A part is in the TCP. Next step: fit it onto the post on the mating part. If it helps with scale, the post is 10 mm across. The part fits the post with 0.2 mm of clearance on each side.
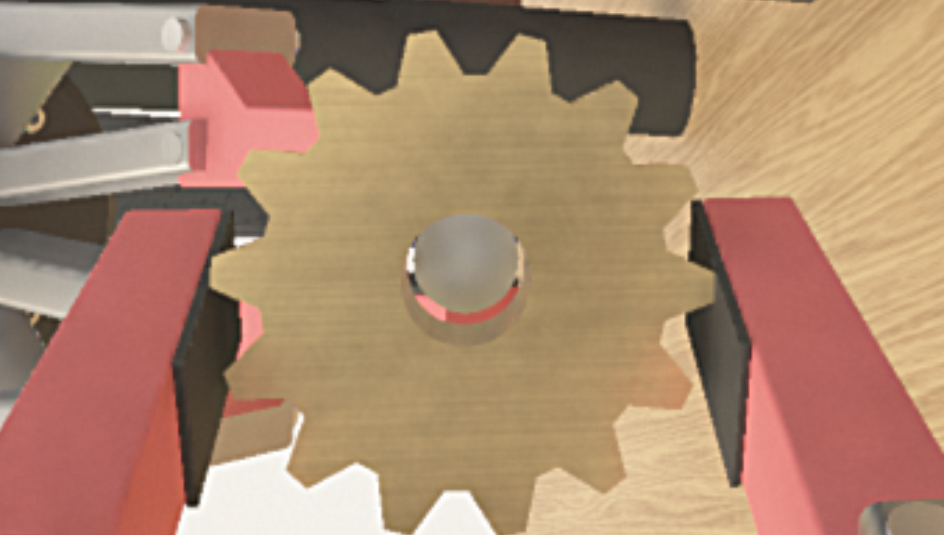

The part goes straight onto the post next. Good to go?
Yes. It's lined up and straight, so push it straight on.
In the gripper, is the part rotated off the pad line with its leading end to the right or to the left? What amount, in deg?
0 degrees
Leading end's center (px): (465, 265)
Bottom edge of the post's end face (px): (465, 312)
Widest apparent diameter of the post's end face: 108 px
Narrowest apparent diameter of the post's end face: 105 px
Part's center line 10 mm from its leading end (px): (466, 276)
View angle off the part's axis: 5 degrees
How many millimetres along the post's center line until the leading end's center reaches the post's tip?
Can't tell exactly from nearly end-on: probably 0 to 9 mm. A side view would settle it.
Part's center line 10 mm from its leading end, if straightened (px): (466, 276)
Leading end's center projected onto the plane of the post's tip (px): (465, 259)
